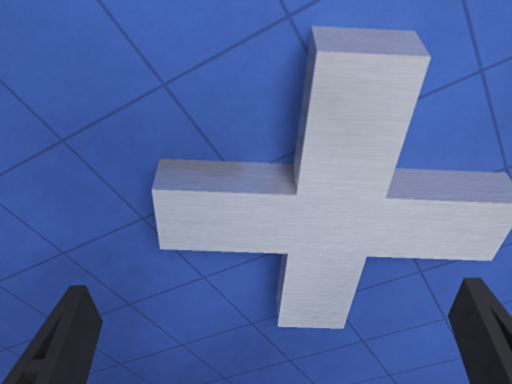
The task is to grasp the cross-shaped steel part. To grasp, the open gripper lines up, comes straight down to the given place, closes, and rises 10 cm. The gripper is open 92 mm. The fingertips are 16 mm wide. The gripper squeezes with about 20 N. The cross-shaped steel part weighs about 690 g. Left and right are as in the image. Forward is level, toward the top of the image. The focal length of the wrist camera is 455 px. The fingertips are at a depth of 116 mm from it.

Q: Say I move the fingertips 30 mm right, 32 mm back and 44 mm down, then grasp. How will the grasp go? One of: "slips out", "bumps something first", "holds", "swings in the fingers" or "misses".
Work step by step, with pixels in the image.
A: Open fingertips: [224, 253] and [472, 248]
Their height above the table: 7 mm
Way in: a finger hits the cross-shaped steel part at [491, 259].
Answer: bumps something first

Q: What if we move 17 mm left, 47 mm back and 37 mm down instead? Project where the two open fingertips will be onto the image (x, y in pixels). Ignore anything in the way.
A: [105, 292] and [343, 287]

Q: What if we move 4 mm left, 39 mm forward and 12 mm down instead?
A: [46, 155] and [470, 143]

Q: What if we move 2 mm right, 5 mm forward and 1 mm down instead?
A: [98, 288] and [468, 281]

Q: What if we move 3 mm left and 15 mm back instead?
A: [98, 335] and [429, 329]

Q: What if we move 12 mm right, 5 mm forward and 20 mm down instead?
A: [151, 232] and [480, 224]
